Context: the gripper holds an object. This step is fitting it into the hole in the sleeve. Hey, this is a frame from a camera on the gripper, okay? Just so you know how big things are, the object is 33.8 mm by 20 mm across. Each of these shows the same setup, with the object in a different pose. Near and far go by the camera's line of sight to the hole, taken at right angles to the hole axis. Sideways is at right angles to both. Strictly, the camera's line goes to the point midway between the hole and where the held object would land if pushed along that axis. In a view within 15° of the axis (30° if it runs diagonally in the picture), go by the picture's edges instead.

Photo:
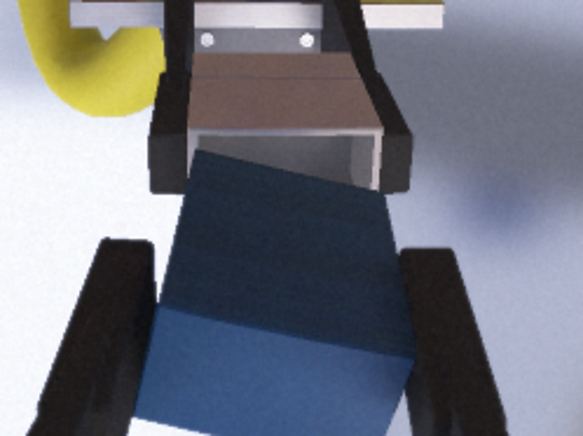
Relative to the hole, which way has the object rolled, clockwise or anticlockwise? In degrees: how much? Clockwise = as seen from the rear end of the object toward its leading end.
Clockwise, 13 deg

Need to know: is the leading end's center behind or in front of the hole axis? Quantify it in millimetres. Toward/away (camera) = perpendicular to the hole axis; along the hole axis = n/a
In front, 4.2 mm

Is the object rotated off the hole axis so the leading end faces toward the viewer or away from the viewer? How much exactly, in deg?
Away, 1 deg

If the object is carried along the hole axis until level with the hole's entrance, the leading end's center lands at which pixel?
(270, 167)

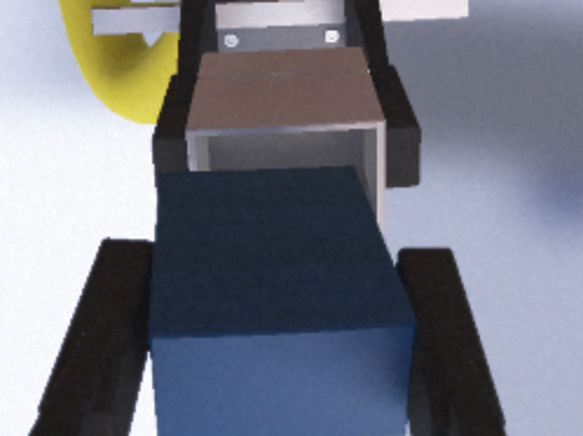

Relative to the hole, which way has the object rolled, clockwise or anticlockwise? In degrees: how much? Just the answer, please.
Clockwise, 3 deg

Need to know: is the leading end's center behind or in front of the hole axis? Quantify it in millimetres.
In front, 2.4 mm

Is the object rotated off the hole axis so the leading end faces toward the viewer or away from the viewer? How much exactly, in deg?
0 deg

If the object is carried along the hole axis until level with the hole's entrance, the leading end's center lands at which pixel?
(258, 172)

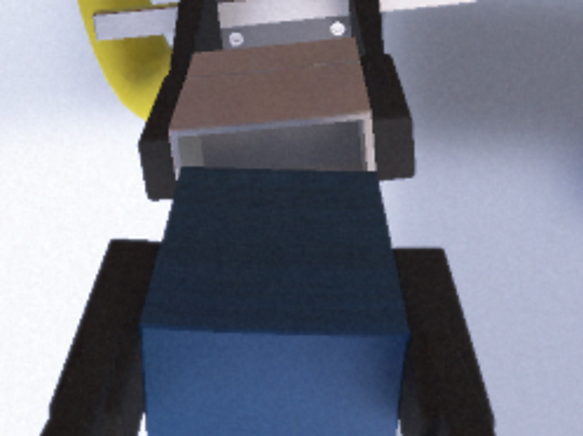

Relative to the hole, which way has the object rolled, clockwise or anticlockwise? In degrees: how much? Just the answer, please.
Clockwise, 8 deg

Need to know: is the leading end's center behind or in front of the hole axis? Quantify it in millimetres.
Behind, 0.1 mm

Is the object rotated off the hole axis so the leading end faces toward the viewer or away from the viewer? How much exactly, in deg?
0 deg

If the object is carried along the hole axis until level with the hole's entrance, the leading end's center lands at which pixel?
(279, 180)

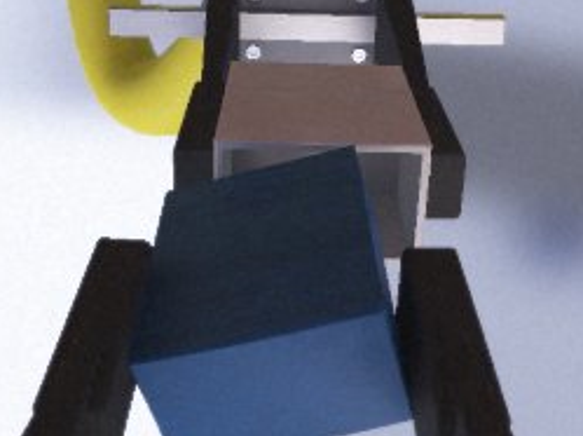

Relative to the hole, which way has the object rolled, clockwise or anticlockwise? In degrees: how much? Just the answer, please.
Anticlockwise, 17 deg

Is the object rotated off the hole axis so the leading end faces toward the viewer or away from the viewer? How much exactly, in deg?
Toward, 3 deg

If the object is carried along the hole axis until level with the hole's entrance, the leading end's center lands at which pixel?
(274, 206)

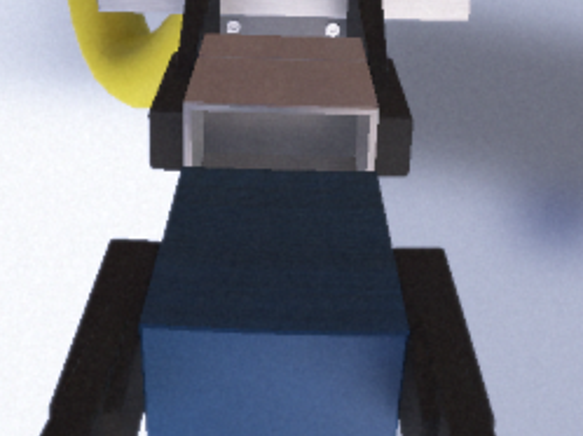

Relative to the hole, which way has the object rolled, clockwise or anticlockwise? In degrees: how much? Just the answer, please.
0 deg

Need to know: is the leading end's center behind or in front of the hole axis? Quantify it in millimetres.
0.0 mm

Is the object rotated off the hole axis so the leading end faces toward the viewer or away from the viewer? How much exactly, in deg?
0 deg

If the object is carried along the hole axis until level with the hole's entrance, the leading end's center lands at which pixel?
(279, 162)

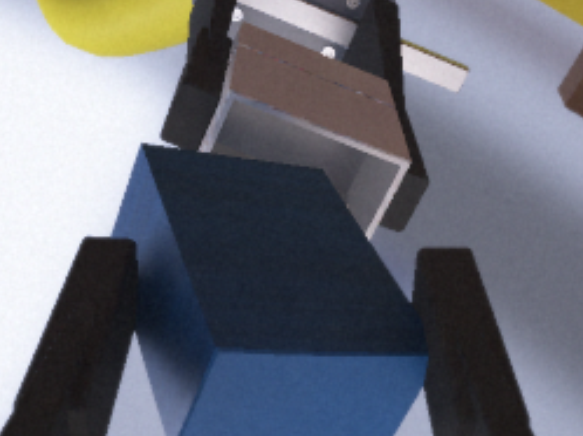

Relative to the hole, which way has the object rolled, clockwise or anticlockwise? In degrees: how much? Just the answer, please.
Anticlockwise, 4 deg

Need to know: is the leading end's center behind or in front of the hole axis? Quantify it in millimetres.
In front, 4.1 mm

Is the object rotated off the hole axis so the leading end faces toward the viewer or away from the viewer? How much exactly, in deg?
Toward, 8 deg

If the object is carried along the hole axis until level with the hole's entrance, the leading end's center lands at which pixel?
(224, 155)

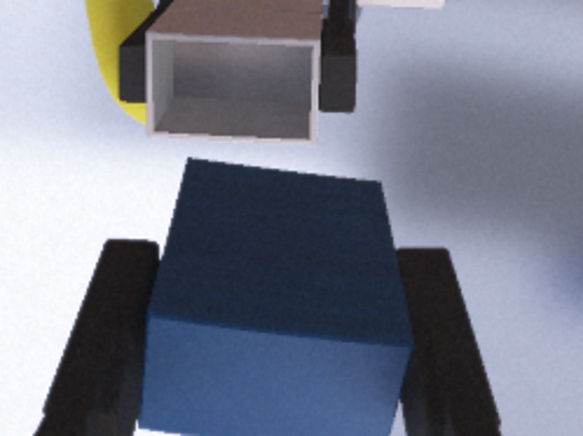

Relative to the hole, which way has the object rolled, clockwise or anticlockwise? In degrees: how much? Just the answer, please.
Clockwise, 6 deg

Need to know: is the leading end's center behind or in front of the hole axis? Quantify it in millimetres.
Behind, 7.2 mm

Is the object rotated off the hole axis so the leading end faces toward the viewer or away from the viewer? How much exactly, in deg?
Toward, 3 deg

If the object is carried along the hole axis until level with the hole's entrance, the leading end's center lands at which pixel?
(288, 136)

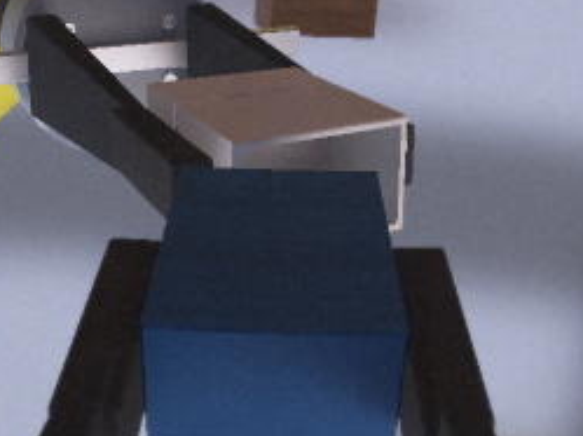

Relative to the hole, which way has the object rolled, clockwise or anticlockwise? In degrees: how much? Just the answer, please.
0 deg

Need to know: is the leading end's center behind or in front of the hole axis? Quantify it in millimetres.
In front, 12.1 mm

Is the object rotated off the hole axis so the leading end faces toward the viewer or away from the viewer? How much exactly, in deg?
Away, 19 deg

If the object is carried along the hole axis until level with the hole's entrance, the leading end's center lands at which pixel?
(252, 199)
